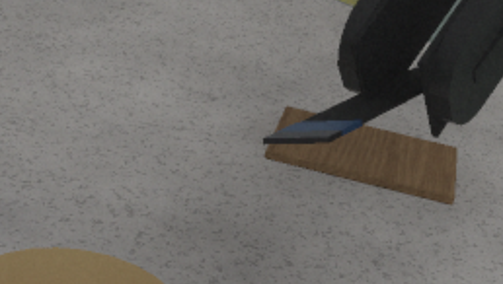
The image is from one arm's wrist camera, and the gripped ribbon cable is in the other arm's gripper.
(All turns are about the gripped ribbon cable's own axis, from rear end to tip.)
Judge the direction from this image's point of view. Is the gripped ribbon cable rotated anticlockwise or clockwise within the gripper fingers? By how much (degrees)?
18.2° anticlockwise

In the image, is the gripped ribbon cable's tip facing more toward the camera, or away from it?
Toward
